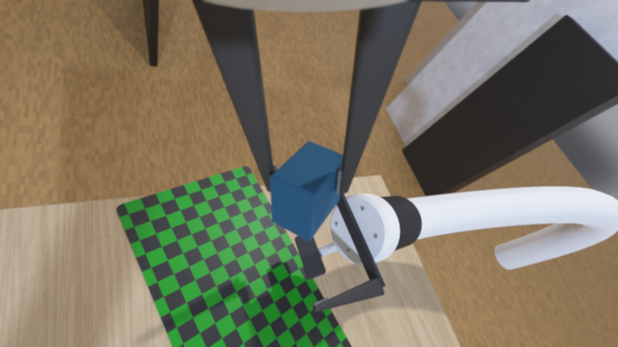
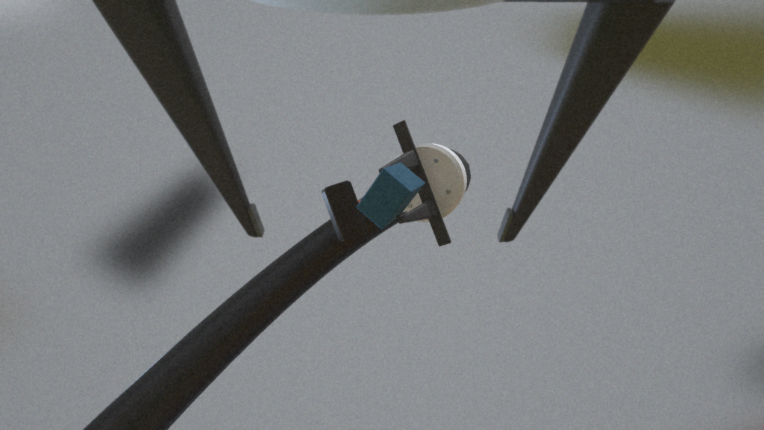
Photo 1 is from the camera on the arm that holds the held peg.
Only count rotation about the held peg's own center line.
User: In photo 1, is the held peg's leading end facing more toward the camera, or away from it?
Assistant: away
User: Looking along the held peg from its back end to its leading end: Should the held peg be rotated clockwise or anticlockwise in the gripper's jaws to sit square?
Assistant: anticlockwise
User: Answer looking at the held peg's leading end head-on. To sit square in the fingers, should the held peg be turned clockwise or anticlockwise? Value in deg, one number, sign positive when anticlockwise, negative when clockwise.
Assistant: -29.5
